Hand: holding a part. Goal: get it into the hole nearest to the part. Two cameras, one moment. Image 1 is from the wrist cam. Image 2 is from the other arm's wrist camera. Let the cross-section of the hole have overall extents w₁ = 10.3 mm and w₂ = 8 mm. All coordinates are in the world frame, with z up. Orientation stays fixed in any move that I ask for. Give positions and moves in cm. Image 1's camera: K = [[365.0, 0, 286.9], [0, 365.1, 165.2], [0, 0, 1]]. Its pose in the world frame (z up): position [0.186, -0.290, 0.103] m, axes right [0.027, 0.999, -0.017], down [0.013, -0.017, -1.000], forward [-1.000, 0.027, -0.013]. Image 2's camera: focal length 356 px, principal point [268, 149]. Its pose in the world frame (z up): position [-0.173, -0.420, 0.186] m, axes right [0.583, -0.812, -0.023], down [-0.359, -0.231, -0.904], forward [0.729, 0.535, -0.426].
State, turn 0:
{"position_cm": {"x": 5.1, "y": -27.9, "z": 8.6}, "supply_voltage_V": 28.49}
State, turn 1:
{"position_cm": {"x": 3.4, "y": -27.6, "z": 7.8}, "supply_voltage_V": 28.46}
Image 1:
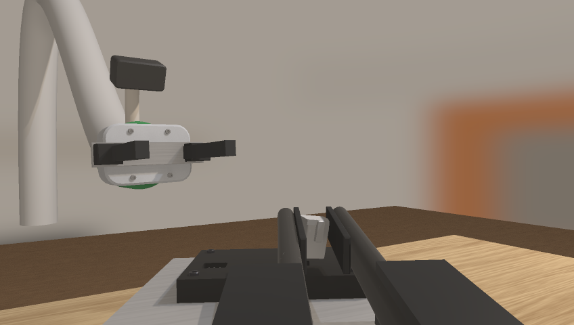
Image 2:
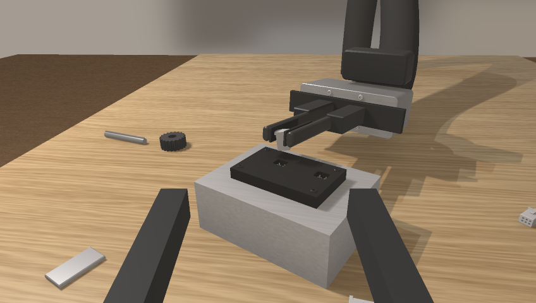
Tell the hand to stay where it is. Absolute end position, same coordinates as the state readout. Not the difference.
{"x": 3.4, "y": -27.6, "z": 7.8}
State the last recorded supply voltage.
28.46 V
